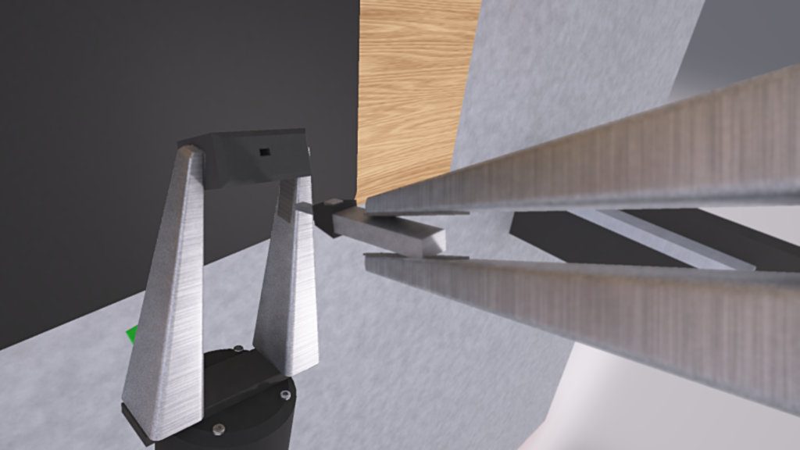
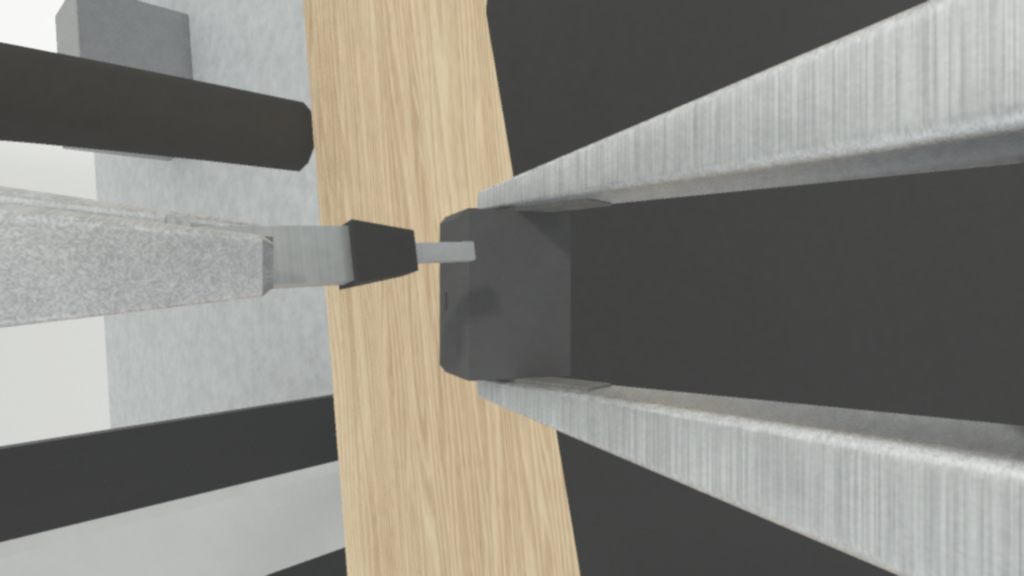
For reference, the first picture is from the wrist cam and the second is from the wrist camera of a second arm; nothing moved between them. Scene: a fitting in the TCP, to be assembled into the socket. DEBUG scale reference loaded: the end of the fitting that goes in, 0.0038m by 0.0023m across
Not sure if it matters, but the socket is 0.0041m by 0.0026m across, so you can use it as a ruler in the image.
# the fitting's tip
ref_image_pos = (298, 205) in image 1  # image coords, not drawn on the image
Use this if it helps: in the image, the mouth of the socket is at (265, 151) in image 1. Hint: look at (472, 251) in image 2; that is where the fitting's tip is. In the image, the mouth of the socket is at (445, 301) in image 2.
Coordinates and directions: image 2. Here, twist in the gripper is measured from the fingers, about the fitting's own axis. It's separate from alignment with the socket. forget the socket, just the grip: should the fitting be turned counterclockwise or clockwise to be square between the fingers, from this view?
clockwise
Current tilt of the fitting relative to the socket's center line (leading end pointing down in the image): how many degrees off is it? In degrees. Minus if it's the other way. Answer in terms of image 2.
-3
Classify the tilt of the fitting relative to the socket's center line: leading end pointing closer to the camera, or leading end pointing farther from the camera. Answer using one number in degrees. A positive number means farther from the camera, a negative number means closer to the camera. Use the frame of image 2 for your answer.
11
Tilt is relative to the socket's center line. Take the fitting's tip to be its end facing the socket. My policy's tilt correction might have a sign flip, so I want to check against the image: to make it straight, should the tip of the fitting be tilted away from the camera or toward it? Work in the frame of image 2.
The tip should be tilted toward the camera.
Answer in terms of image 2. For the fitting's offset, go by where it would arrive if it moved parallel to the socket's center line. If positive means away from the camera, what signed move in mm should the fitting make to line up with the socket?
+20.6 mm
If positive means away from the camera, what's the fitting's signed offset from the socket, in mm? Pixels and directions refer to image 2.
-20.6 mm
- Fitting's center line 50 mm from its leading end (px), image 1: (392, 232)
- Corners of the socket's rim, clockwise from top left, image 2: (444, 292), (447, 292), (447, 310), (444, 310)
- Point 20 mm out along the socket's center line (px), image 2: (361, 301)
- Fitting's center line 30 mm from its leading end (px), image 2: (330, 256)
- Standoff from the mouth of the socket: 0.5 mm
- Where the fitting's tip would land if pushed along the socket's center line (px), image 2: (474, 251)
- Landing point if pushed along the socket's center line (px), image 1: (298, 205)
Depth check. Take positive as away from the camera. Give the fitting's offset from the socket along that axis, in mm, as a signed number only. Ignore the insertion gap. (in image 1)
+11.1
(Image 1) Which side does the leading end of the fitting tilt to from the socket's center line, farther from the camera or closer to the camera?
Farther
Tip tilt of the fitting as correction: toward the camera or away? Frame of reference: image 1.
As correction, the tip should be tilted 4° toward the camera.
